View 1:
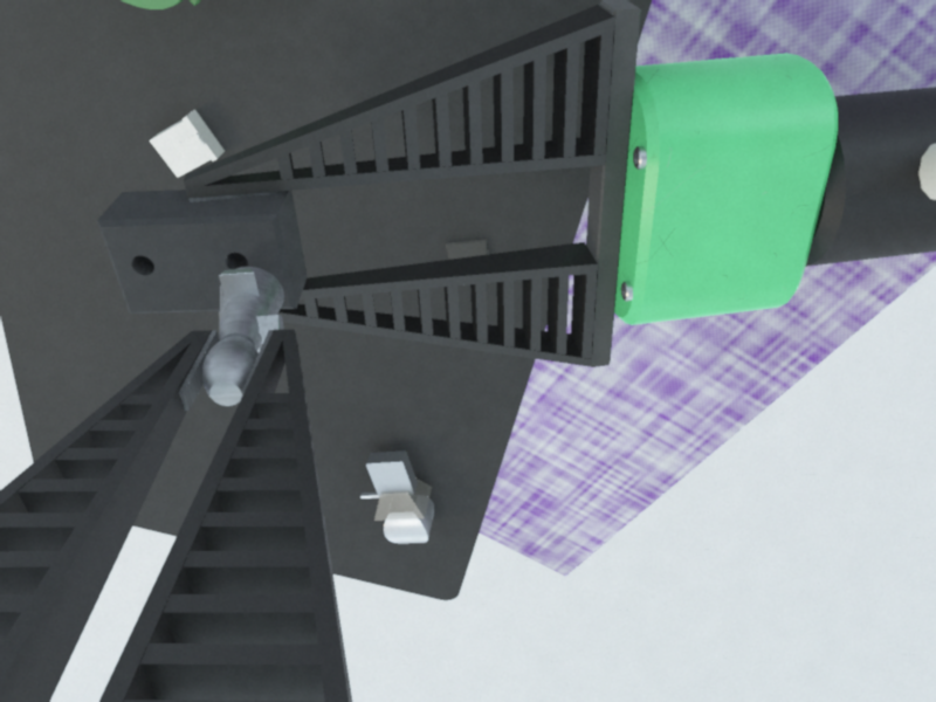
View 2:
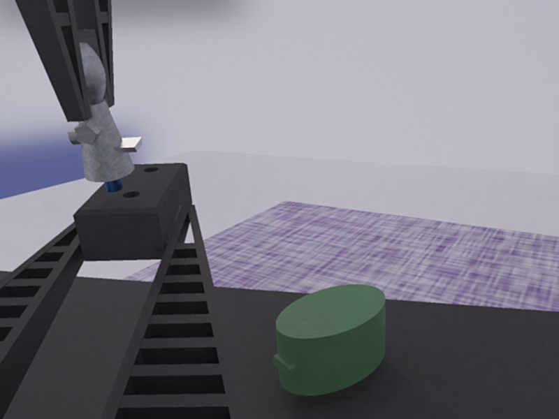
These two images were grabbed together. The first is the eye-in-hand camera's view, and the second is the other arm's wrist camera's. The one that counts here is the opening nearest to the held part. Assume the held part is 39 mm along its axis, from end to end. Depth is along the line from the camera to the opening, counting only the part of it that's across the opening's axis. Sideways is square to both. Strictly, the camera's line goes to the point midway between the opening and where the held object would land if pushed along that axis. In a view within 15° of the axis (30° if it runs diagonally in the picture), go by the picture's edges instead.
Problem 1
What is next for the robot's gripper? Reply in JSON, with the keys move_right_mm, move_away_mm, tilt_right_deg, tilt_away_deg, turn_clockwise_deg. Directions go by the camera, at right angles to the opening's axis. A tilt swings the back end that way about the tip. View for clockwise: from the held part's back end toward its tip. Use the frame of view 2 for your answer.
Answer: {"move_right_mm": 4.1, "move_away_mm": 3.2, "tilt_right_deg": 3, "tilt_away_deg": 4, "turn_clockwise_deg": 0}
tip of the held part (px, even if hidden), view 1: (255, 280)
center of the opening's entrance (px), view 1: (236, 262)
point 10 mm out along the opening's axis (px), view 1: (225, 285)
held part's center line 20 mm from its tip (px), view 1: (241, 332)
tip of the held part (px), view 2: (114, 188)
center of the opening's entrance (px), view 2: (131, 194)
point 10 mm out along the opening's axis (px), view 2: (124, 162)
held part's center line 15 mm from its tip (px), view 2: (100, 138)
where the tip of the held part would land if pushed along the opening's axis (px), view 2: (117, 201)
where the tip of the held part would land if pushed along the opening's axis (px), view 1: (259, 272)
